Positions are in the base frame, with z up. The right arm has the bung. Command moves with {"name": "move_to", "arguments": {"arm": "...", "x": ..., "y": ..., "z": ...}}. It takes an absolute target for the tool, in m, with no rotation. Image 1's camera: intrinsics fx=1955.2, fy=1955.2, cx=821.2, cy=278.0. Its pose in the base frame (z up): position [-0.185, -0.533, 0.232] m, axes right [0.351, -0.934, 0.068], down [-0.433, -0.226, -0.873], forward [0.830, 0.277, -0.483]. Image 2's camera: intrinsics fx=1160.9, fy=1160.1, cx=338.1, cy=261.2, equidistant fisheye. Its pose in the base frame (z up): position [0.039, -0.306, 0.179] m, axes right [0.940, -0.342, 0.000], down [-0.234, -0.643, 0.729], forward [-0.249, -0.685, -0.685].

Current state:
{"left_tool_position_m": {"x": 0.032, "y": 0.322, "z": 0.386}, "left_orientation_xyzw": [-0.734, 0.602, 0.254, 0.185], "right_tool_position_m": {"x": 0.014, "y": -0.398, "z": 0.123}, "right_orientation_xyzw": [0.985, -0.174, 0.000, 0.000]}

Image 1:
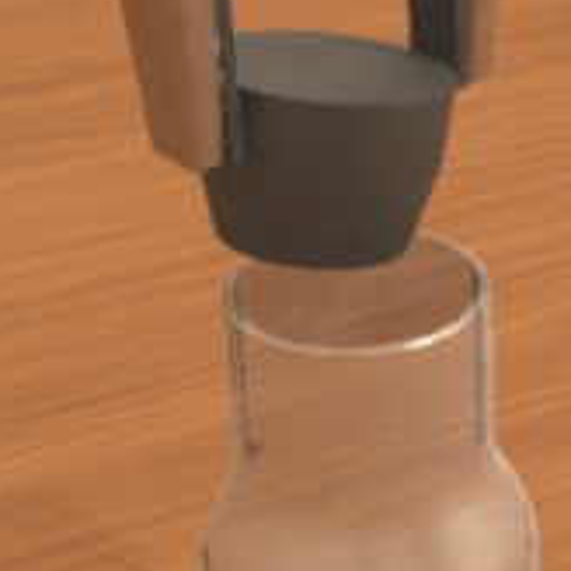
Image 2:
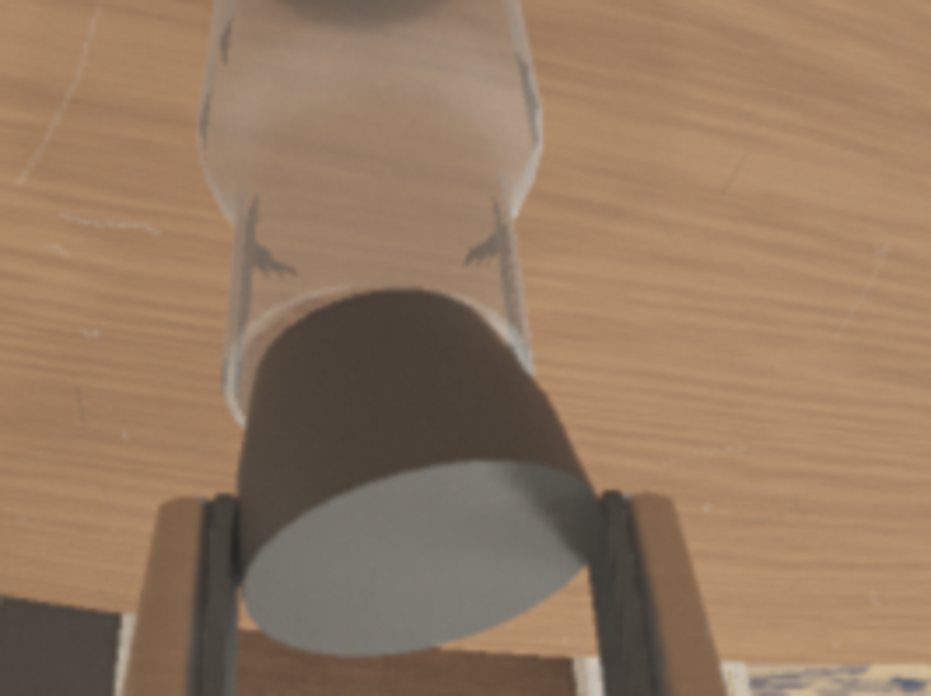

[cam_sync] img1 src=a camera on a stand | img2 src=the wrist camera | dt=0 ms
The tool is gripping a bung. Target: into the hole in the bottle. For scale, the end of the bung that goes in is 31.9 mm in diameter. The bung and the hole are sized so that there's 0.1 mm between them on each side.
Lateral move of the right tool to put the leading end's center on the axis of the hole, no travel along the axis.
{"name": "move_to", "arguments": {"arm": "right", "x": 0.012, "y": -0.406, "z": 0.123}}

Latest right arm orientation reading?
[0.985, -0.174, 0.000, 0.000]
